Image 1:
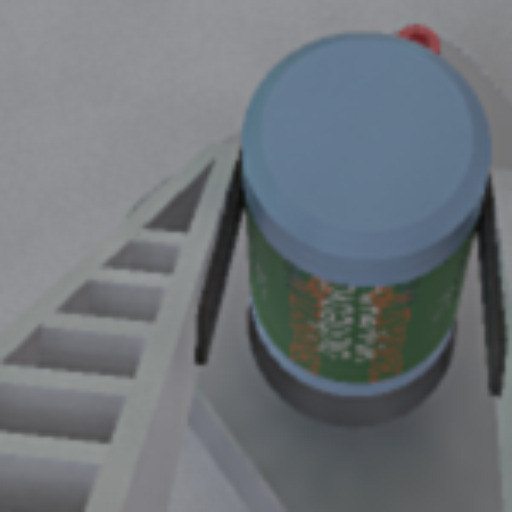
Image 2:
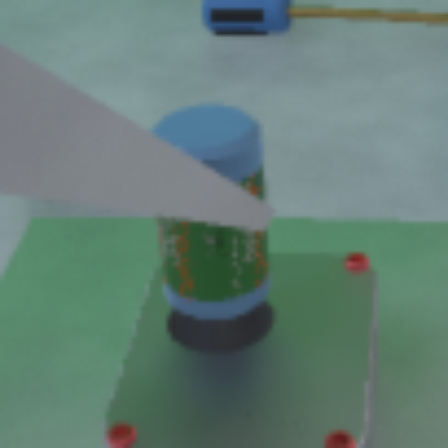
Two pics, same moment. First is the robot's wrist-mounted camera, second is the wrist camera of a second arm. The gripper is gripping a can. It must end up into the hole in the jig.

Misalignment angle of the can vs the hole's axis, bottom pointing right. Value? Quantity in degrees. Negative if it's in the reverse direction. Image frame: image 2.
0
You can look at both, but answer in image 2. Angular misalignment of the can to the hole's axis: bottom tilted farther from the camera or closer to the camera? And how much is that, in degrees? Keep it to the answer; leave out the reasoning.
0°
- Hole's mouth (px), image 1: (351, 320)
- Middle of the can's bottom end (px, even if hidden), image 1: (353, 298)
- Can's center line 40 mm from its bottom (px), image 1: (365, 150)
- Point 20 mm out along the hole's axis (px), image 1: (356, 258)
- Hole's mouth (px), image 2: (220, 319)
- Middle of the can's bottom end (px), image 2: (218, 293)
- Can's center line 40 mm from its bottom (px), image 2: (205, 142)
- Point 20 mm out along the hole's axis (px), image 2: (214, 249)
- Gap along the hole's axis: 7.4 mm
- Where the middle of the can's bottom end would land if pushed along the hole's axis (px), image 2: (220, 319)
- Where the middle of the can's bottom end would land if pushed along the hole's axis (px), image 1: (351, 319)
